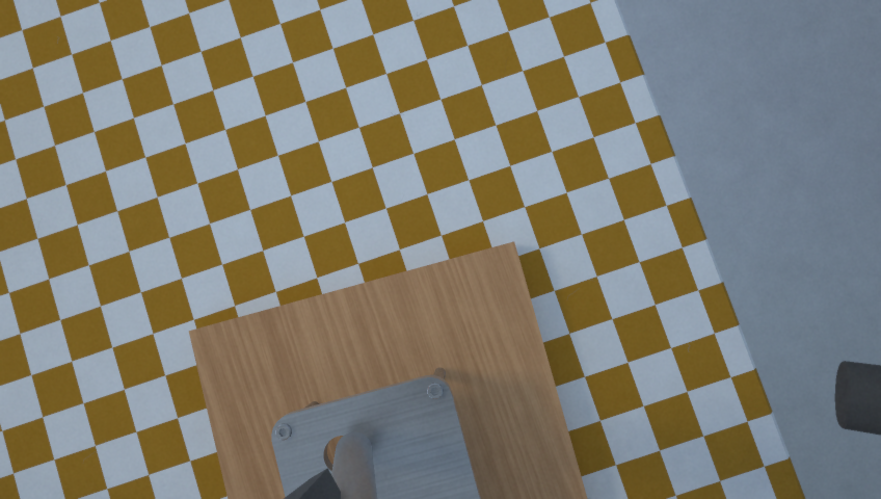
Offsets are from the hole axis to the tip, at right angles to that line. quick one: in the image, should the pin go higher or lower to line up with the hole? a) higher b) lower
b
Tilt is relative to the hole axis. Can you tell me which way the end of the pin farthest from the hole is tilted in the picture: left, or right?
Right
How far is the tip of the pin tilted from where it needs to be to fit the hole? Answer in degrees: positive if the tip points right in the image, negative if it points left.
-11°
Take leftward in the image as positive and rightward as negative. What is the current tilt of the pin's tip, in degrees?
11°
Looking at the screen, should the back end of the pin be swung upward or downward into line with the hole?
downward
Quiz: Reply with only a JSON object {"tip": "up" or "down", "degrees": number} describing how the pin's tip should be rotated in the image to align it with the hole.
{"tip": "up", "degrees": 3}
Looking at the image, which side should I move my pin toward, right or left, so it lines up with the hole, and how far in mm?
Left, 5.8 mm
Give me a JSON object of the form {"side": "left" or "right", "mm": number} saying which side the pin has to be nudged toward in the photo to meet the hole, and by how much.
{"side": "left", "mm": 5.8}
